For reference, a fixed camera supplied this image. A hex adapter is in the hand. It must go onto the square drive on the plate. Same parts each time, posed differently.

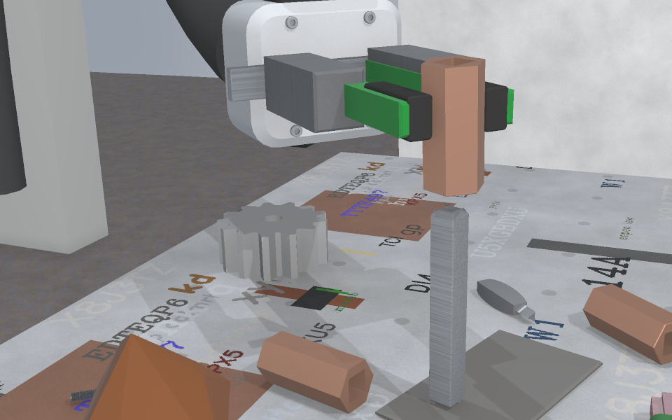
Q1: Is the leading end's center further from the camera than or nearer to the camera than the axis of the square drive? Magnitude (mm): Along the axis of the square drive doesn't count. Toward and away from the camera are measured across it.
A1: nearer, 6 mm

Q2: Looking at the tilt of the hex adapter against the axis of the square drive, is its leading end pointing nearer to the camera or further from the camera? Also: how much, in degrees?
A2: further, 3°

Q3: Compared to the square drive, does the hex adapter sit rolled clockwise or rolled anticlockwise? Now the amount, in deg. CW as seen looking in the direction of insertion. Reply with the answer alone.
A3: clockwise, 10°

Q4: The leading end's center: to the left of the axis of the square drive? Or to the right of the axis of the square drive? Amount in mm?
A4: right, 1 mm

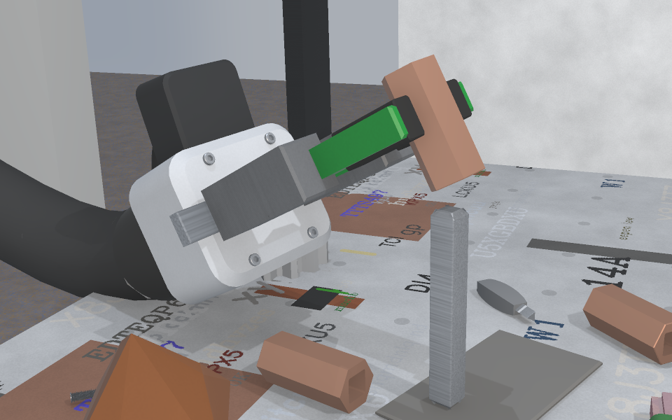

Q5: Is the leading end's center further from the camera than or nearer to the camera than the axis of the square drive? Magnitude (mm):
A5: nearer, 1 mm

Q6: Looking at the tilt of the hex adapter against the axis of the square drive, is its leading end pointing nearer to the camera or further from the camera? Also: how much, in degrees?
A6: nearer, 14°

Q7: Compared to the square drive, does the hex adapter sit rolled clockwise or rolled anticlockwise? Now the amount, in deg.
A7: anticlockwise, 18°

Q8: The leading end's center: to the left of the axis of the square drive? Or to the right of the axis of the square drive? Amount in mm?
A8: right, 3 mm

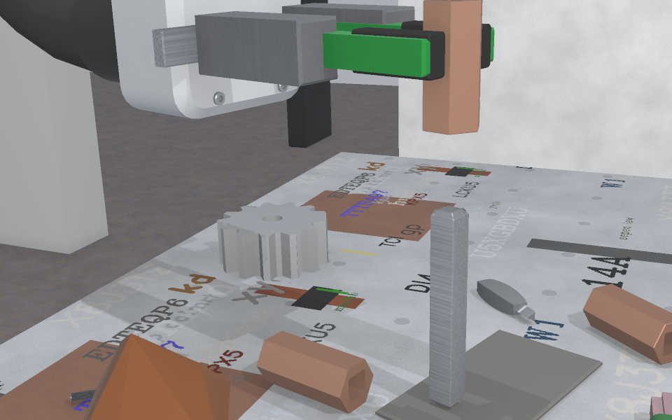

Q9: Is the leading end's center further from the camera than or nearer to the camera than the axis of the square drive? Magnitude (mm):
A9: 0 mm

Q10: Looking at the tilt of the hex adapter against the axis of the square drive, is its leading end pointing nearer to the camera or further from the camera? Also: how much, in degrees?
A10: 0°

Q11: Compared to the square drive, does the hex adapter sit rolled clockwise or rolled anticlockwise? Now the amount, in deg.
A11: 0°

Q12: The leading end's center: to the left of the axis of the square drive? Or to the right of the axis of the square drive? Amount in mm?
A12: 0 mm

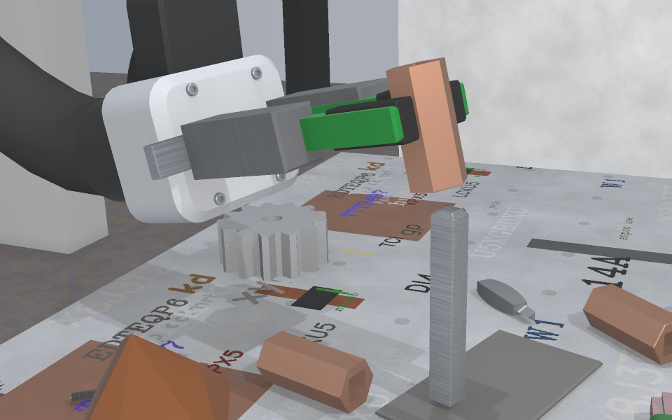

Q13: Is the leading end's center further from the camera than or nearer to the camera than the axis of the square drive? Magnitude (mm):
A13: nearer, 1 mm

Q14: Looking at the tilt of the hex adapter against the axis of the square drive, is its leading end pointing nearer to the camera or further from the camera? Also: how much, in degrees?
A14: nearer, 4°

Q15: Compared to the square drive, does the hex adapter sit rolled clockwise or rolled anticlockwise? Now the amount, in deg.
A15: clockwise, 5°

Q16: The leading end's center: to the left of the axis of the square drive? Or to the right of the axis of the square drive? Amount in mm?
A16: left, 4 mm

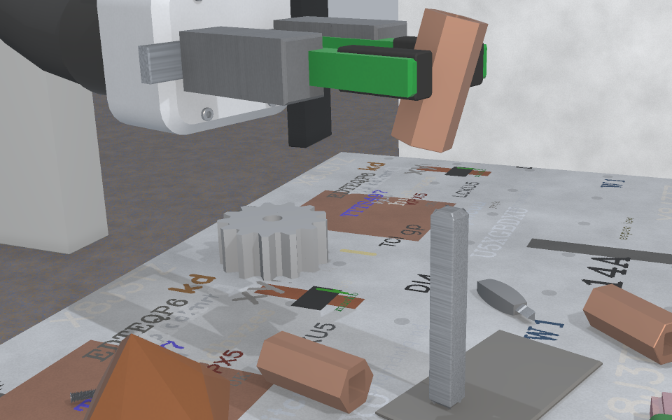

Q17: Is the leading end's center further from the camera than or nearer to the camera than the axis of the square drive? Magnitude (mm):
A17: nearer, 7 mm

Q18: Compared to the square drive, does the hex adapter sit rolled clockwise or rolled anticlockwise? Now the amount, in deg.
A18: clockwise, 14°

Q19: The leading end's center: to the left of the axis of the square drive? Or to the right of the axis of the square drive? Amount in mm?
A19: left, 9 mm

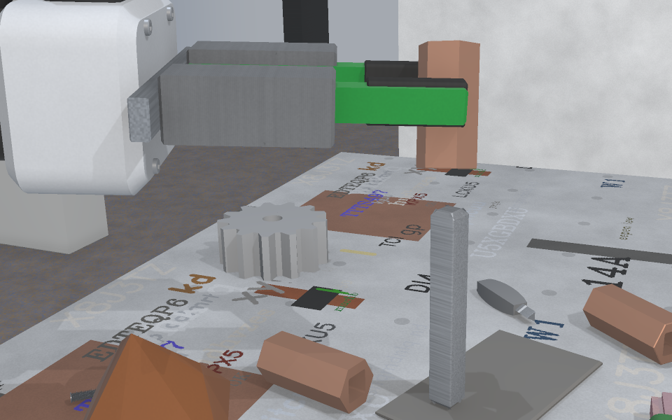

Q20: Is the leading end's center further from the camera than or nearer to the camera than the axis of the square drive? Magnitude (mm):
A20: further, 1 mm

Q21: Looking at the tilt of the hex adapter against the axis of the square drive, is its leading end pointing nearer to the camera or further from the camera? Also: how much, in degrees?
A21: nearer, 14°

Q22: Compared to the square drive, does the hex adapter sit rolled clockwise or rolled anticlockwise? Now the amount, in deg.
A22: anticlockwise, 23°

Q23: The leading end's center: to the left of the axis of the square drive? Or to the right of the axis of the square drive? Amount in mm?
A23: left, 1 mm

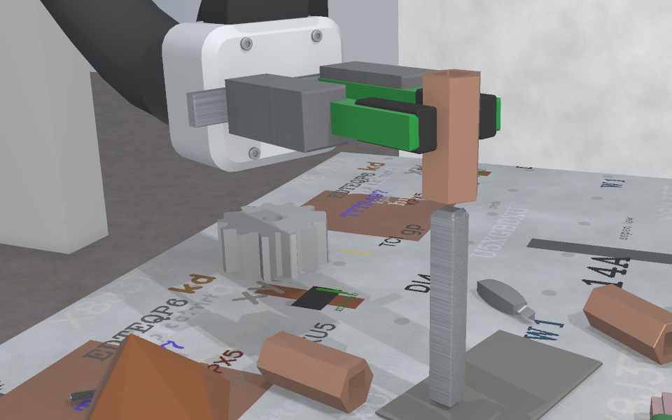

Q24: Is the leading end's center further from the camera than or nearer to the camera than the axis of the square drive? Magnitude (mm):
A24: 0 mm

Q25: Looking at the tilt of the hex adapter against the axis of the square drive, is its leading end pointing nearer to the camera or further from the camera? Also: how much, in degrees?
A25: 0°

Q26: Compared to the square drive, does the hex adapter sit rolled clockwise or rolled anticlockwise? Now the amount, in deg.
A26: 0°

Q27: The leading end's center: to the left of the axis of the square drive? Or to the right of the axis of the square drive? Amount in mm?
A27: 0 mm
